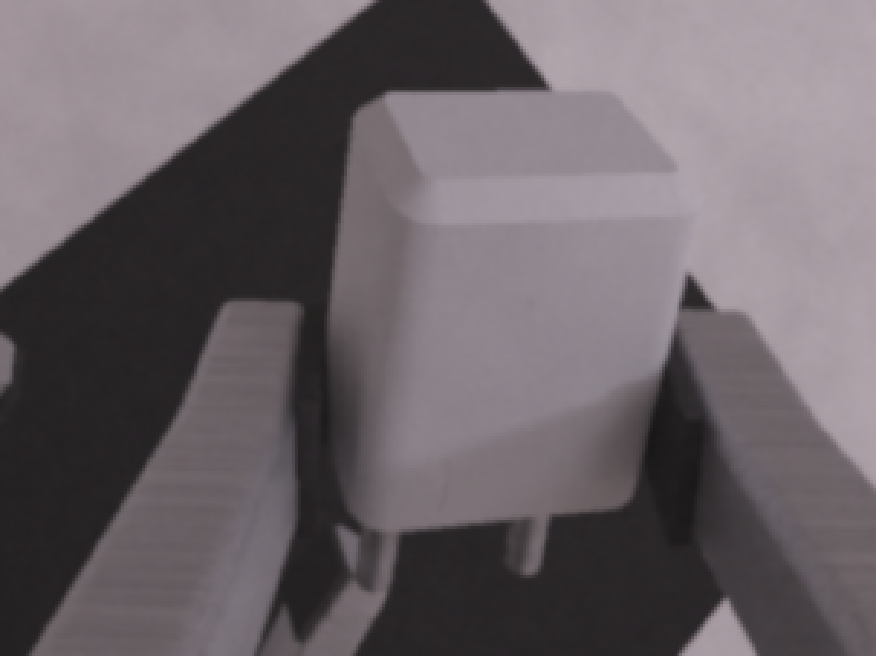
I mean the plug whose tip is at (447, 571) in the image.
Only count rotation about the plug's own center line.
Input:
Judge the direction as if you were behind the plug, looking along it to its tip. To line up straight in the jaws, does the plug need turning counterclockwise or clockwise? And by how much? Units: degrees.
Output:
clockwise, 14°

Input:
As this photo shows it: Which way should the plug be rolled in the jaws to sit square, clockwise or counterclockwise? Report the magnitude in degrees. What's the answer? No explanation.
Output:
clockwise, 14°
